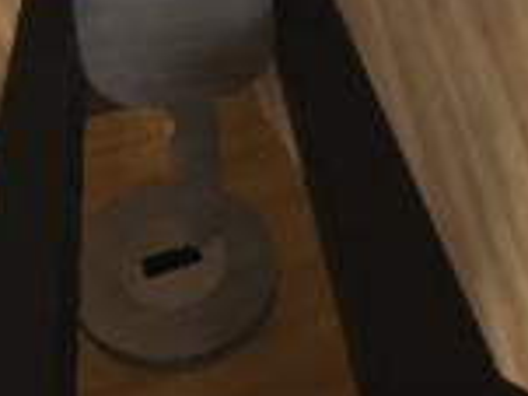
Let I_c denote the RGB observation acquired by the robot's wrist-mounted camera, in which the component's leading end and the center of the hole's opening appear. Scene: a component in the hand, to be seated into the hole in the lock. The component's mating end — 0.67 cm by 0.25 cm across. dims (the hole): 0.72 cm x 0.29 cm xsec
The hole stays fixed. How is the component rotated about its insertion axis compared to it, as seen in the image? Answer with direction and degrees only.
clockwise 14 degrees
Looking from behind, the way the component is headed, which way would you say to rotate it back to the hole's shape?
Counterclockwise.
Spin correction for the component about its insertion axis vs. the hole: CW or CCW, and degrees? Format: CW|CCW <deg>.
CCW 14
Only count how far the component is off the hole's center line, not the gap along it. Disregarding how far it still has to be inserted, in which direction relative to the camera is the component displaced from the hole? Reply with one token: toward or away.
toward
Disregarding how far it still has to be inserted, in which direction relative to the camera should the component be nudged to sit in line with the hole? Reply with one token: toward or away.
away
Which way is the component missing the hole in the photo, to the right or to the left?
It's missing it to the right.
